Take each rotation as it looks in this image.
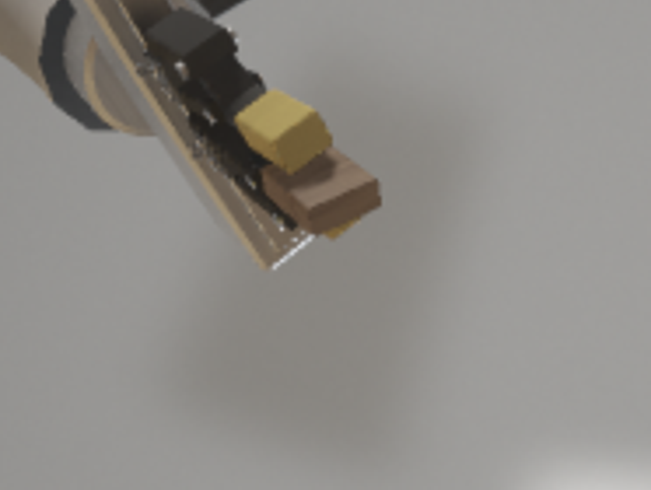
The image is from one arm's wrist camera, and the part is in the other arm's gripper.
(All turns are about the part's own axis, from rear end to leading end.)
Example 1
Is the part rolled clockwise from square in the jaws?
Yes
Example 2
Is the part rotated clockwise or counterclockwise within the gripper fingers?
Clockwise
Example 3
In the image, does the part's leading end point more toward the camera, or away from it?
Toward
